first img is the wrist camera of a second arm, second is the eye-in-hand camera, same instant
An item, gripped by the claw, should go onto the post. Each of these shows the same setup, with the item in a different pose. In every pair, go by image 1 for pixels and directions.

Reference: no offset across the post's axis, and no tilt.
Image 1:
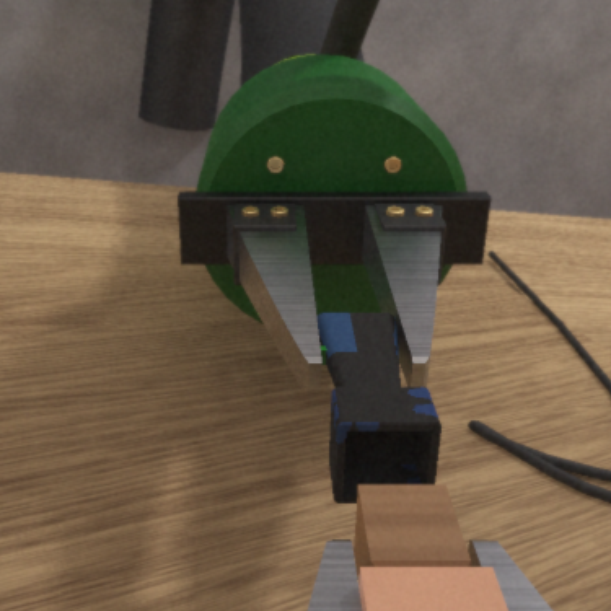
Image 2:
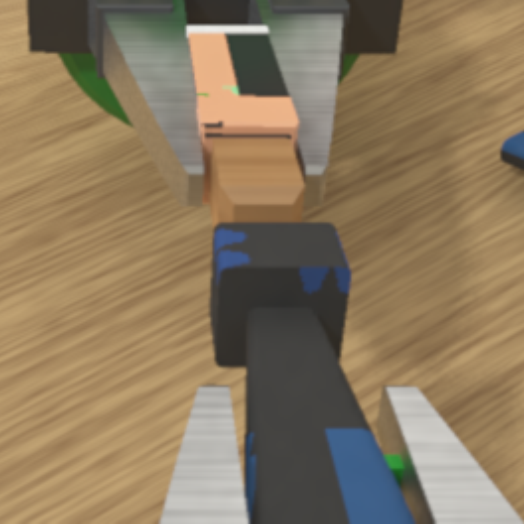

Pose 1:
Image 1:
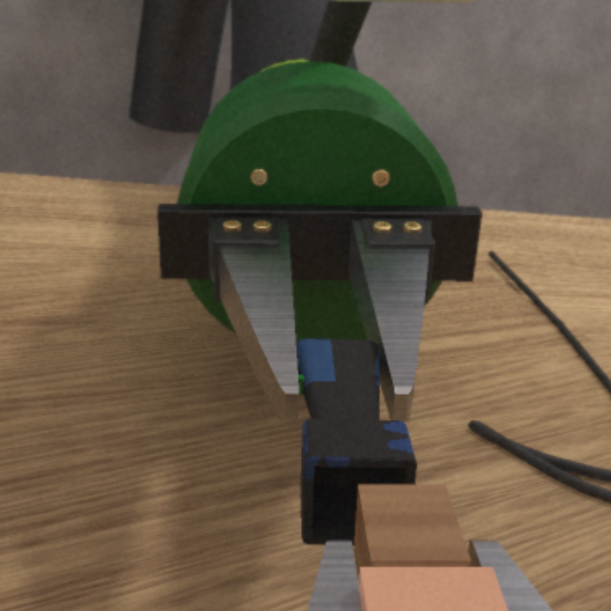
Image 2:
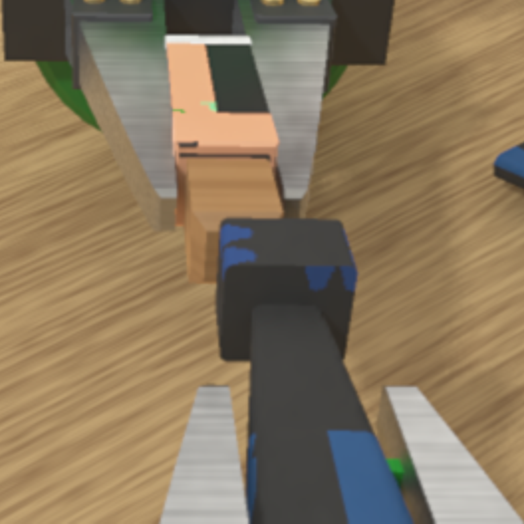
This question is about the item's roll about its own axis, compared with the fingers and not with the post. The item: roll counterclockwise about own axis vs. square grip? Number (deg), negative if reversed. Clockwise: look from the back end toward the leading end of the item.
0
